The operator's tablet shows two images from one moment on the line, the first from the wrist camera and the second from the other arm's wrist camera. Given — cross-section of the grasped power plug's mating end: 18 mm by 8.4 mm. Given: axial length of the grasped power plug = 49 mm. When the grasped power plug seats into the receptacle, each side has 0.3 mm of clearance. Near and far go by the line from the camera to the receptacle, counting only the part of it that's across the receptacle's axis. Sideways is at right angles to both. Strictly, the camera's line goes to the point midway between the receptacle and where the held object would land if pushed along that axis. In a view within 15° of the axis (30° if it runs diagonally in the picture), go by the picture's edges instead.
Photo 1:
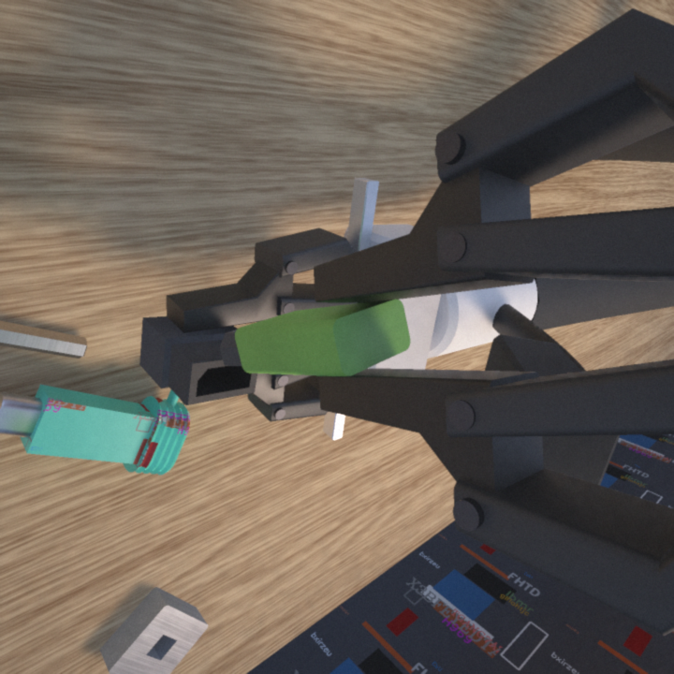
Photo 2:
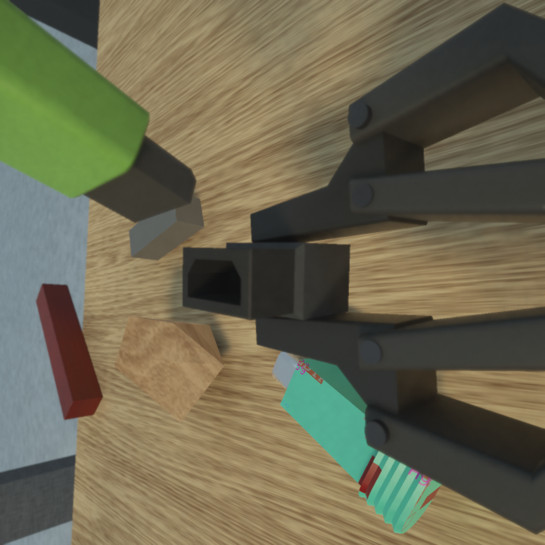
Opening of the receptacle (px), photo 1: [225, 379]
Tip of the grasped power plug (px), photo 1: [247, 341]
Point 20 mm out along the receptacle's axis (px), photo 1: [260, 410]
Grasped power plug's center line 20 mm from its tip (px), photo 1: [290, 339]
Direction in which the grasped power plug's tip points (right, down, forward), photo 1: [-0.67, 0.03, 0.74]
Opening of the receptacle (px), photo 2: [212, 280]
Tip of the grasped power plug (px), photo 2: [167, 196]
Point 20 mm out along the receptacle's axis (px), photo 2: [124, 285]
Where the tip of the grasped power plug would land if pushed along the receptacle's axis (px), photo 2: [210, 201]
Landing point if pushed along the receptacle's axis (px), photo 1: [229, 328]

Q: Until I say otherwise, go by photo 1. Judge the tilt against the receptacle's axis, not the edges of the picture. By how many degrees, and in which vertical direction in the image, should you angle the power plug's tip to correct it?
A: 19° up

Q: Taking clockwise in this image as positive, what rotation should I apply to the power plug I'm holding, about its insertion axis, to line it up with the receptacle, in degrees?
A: +10°

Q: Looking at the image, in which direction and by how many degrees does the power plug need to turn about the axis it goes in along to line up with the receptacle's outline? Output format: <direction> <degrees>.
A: clockwise 10

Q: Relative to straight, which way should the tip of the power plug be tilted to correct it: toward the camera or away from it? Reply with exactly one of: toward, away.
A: toward

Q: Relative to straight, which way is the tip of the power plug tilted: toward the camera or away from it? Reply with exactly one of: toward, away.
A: away

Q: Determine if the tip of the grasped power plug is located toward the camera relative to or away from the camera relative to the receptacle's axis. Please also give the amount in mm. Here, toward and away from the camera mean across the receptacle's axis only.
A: 11.8 mm toward

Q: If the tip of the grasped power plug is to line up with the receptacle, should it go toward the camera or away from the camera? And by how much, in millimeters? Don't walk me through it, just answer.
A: 11.8 mm away

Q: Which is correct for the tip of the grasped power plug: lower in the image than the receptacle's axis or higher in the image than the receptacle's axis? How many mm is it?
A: 12.5 mm higher

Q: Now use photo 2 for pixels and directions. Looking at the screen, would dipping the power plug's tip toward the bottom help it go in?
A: No
